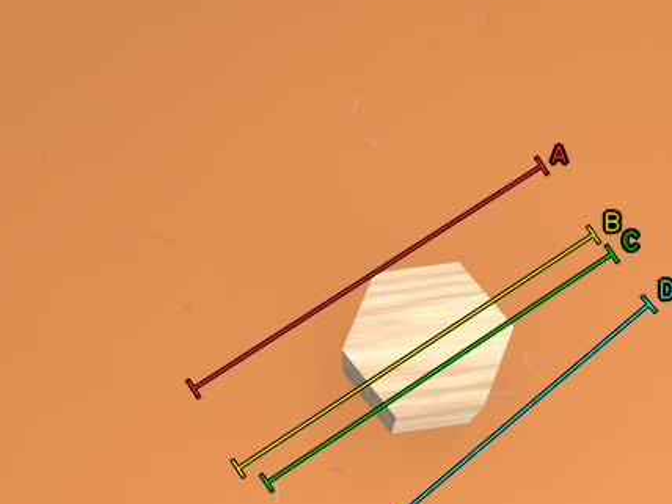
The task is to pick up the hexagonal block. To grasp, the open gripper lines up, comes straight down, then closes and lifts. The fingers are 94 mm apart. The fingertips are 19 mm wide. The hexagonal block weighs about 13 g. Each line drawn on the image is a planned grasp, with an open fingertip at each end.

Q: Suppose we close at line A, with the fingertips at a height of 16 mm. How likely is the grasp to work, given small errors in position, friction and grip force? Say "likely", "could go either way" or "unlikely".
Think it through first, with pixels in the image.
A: Open fingertips: (193, 388) and (541, 165)
Way in: clear.
The fingers overlap it by 9 mm from their tips.
They meet a corner or a slope.
That's too steep for friction to hold.
Answer: unlikely
